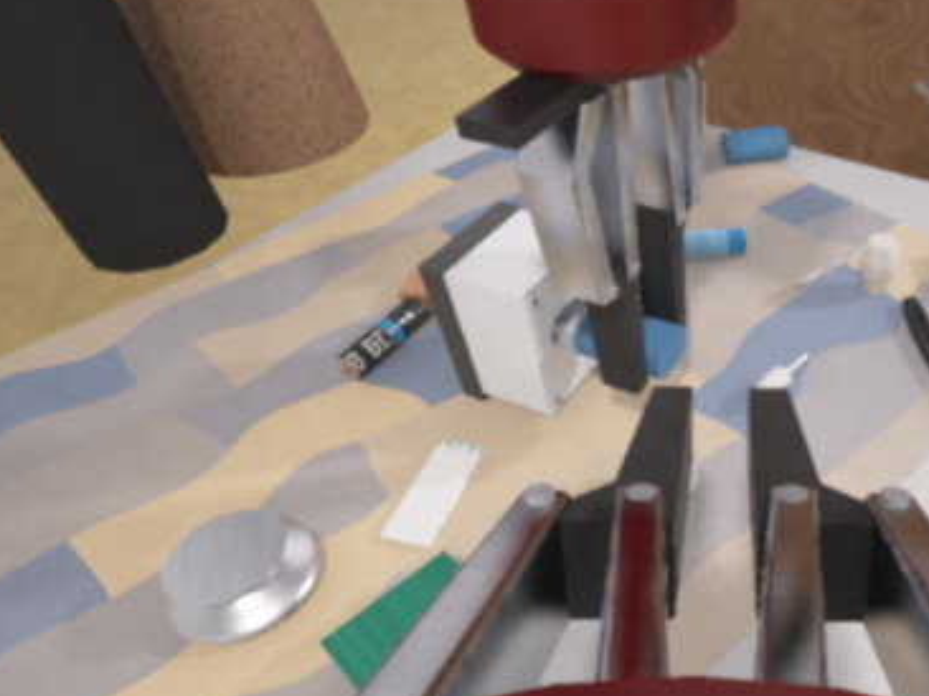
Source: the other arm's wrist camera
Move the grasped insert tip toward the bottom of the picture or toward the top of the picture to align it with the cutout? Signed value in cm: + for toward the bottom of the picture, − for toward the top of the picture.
0.0
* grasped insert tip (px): [590, 328]
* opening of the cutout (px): [568, 321]
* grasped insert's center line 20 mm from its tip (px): [631, 340]
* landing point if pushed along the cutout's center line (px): [568, 321]
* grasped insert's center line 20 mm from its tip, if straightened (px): [631, 340]
